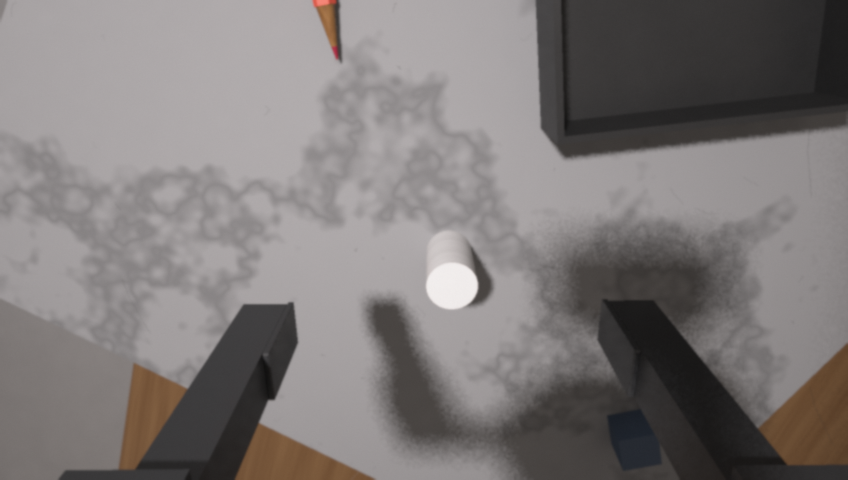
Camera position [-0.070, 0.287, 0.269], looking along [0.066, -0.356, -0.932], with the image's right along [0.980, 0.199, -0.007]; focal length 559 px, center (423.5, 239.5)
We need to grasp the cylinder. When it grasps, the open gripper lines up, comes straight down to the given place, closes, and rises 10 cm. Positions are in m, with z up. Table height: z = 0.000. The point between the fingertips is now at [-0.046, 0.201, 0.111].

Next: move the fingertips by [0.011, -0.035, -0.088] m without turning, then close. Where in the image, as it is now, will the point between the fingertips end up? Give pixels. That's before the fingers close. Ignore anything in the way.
[448, 296]

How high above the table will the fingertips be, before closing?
0.022 m

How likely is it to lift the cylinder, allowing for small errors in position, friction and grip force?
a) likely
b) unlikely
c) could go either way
c

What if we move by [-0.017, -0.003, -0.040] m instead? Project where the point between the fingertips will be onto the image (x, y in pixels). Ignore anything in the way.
[398, 269]

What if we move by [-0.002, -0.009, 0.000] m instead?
[435, 342]
